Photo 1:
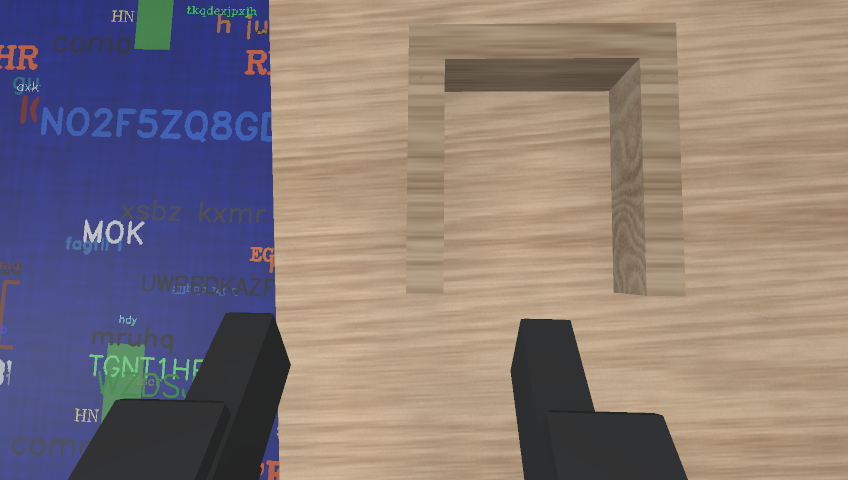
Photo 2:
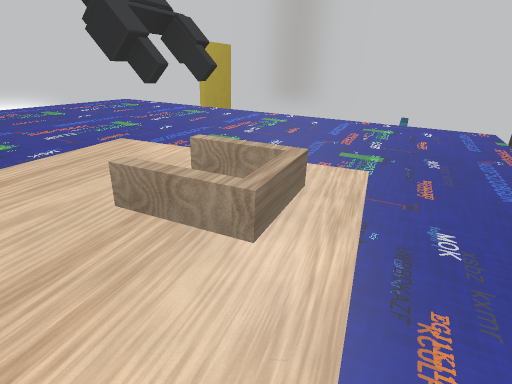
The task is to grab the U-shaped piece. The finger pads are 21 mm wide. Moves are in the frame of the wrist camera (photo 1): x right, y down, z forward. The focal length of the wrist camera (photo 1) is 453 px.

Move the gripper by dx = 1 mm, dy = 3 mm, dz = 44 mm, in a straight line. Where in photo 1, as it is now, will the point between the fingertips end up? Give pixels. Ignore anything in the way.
[409, 321]

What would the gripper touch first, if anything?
Nothing
